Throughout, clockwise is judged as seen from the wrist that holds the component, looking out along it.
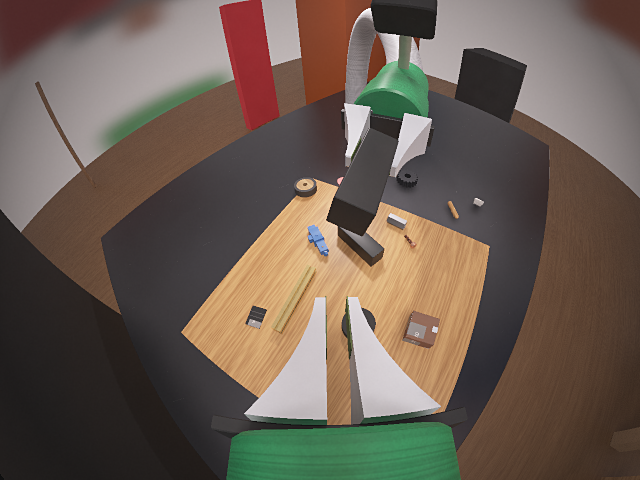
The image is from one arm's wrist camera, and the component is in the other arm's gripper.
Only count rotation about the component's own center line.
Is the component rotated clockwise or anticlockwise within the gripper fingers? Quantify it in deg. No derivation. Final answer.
15.4° anticlockwise
